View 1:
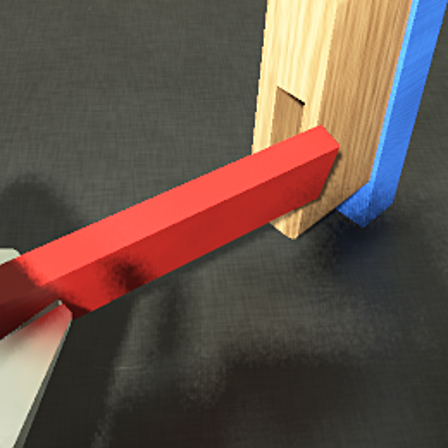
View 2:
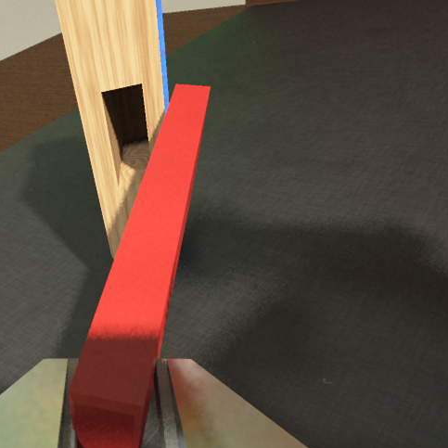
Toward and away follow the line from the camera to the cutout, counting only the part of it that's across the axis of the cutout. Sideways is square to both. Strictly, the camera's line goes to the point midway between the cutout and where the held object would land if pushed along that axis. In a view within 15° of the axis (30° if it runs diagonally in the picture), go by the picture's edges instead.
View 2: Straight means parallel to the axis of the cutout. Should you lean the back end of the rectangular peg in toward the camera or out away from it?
toward

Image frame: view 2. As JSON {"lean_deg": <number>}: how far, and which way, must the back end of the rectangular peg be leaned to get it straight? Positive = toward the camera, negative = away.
{"lean_deg": 1.9}

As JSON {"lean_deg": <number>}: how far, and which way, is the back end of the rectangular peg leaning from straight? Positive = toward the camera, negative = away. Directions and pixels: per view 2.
{"lean_deg": -1.9}

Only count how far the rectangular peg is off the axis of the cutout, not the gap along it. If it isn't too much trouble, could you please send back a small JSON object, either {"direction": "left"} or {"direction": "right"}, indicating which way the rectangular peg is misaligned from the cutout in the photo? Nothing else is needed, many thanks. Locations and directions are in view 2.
{"direction": "right"}

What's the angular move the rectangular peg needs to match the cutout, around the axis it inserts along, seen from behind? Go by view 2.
11.7 degrees counterclockwise

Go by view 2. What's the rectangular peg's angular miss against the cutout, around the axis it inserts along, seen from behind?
11.7 degrees clockwise

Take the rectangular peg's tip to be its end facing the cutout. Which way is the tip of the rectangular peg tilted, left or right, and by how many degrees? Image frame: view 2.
Right, 10.0 degrees

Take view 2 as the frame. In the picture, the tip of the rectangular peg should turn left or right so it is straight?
left

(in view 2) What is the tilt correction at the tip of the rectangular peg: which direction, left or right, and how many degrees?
Left, 10.0°
